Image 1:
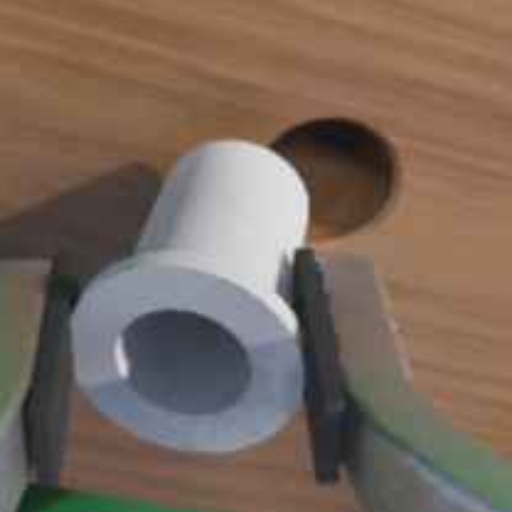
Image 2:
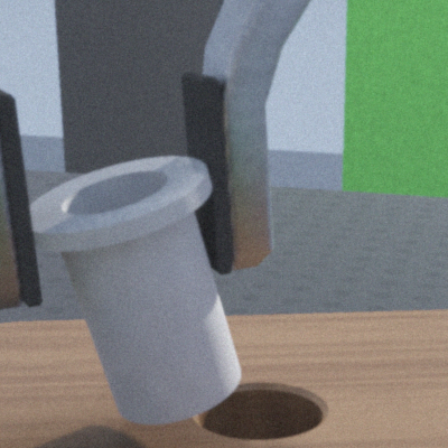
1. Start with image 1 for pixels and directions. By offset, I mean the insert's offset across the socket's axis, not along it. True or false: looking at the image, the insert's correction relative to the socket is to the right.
True

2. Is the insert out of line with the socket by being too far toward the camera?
Yes

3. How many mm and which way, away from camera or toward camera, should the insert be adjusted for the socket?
3.2 mm away from the camera.

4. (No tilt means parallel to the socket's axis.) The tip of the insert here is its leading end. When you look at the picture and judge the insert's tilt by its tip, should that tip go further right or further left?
The tip should go further left.

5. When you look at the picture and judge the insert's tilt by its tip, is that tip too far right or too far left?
The tip is too far right.

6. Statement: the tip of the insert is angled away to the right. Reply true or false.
true
